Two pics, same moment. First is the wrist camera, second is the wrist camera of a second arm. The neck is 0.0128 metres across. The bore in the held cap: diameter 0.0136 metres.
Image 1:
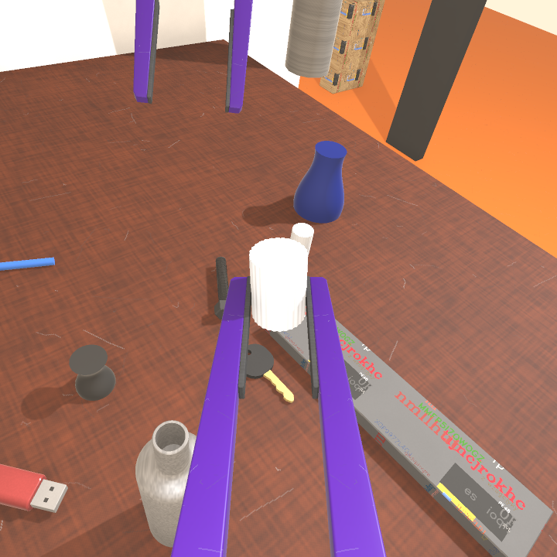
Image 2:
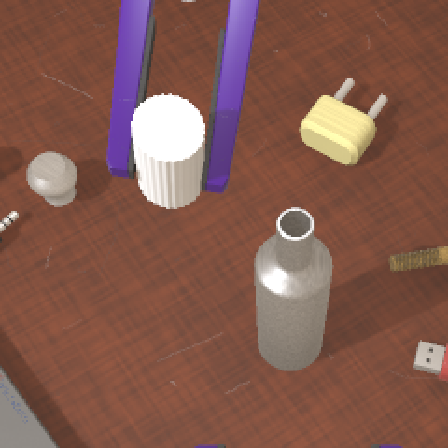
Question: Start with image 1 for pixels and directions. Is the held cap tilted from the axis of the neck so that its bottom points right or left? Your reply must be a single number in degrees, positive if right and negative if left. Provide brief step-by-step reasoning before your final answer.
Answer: Bottom at (278, 312)
20 mm back along its center line: (278, 262)
If it were straight, that would be at (287, 269)
The difference has a component of 8.2 px left
At about 3.4 px/mm, that's 8.2 / 3.4 = 2.4 mm
Its upper end leans asin(2.4 / 20) = 7° that way, so its bottom points right
Answer: 7

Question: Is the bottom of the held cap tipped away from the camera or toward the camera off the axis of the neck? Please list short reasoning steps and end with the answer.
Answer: Bottom at (278, 312)
20 mm back along its center line: (278, 262)
If it were straight, that would be at (287, 269)
The difference has a component of 7.0 px away from the camera
At about 2.43 px/mm, that's 7.0 / 2.43 = 2.9 mm
Its upper end leans asin(2.9 / 20) = 8° that way, so its bottom points toward the camera
Answer: Toward

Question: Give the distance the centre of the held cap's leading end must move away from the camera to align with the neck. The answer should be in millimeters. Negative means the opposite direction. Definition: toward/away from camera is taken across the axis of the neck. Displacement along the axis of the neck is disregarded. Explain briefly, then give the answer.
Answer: Image 1: bottom at (278, 312), neck at (170, 436)
Image 2: bottom at (170, 178), neck at (295, 223)
Let g be the gap along the axis, d the offset away from image 1's camera, and s the offset to the right in image 1
s ≈ 33.5 mm
In image 1 it looks 31.4 mm out along the axis: 0.42 g + 0.89 d - 0.21 s = 31.4
In image 2 it looks 9.7 mm out along the axis: 0.57 g - 0.82 d + 0.01 s = 9.7
Solving: g = 46.8 mm, d = 21.1 mm
Answer: -21.1

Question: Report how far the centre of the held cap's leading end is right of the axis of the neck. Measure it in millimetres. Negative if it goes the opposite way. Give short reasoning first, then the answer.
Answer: Bottom at (278, 312), neck at (170, 436)
Gap along the axis ≈ 47.5 mm
Pushed straight on, it lands at (263, 387)
Its miss has a component of 89.4 px right
Scale that way ≈ 2.67 px/mm
Offset = 89.4 / 2.67 = 33.5 mm
Answer: 33.5
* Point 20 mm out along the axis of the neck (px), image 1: (167, 410)
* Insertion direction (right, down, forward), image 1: [-0.13, 0.68, 0.72]
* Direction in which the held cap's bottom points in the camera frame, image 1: [0.00, 0.78, 0.62]
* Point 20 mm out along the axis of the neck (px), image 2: (297, 185)
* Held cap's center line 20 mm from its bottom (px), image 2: (168, 135)
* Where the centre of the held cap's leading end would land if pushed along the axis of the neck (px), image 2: (190, 273)
